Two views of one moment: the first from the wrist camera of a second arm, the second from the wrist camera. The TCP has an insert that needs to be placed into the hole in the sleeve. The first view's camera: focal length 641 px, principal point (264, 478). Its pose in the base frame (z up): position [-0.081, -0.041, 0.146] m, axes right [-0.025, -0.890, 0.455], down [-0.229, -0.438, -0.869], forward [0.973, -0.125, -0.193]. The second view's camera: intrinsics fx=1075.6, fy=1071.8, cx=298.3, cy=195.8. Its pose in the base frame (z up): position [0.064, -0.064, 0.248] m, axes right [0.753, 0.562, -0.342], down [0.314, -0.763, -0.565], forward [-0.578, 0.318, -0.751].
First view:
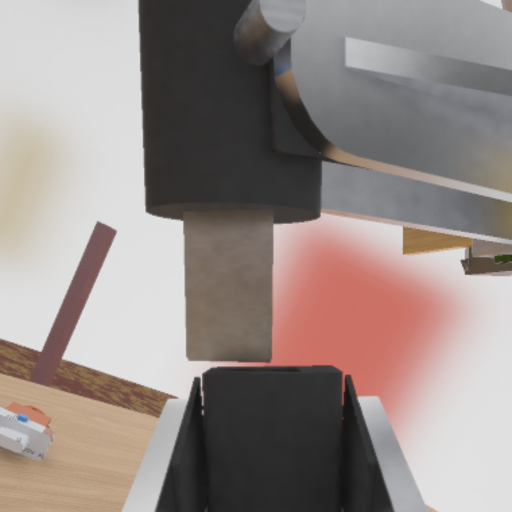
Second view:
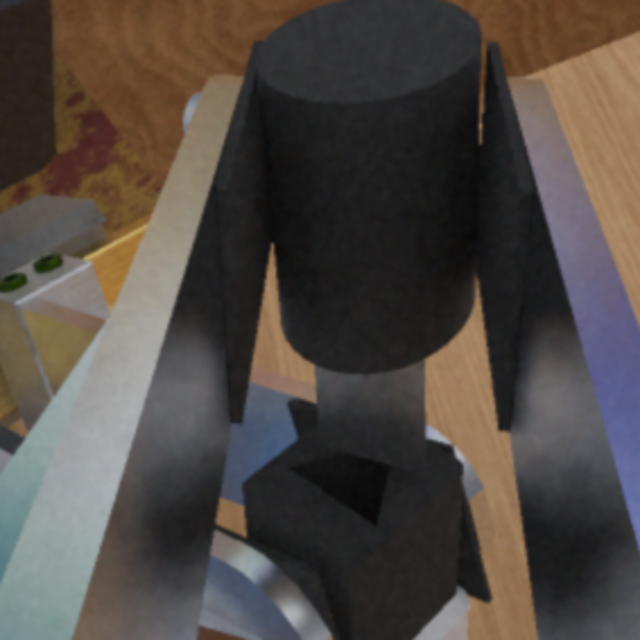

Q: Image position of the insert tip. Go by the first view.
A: (235, 360)

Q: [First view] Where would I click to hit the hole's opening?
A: (272, 369)

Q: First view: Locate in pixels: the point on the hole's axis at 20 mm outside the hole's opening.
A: (270, 219)

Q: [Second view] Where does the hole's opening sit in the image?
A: (353, 475)

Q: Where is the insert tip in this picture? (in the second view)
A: (383, 439)

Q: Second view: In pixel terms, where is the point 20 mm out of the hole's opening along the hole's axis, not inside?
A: (350, 327)

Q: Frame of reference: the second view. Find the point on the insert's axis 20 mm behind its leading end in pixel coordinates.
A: (378, 292)

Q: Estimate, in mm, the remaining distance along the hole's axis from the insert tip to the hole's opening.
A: 1.3 mm

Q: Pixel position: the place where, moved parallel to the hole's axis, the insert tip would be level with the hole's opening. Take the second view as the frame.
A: (383, 448)

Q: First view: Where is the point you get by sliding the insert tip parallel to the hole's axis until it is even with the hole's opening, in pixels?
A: (235, 369)

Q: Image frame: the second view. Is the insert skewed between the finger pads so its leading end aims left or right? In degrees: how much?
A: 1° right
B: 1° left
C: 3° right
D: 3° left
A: C

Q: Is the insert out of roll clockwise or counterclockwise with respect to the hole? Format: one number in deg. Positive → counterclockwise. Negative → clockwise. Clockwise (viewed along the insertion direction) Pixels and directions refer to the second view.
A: 18

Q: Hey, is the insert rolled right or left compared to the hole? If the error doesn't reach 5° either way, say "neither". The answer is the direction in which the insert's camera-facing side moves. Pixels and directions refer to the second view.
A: right

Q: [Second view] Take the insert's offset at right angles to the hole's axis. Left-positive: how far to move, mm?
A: 3.3 mm

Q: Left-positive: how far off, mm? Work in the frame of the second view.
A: -3.3 mm

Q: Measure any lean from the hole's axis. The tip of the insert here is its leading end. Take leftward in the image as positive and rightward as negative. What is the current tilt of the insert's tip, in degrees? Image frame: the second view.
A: -2°

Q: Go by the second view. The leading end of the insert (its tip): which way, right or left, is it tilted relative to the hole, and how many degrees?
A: Right, 2°

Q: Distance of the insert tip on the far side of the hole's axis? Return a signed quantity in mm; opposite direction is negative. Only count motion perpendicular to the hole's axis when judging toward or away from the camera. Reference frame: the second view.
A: 4.1

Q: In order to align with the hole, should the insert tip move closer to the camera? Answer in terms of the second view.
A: yes

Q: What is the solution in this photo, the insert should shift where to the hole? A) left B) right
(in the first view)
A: B

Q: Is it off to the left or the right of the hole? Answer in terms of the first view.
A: left
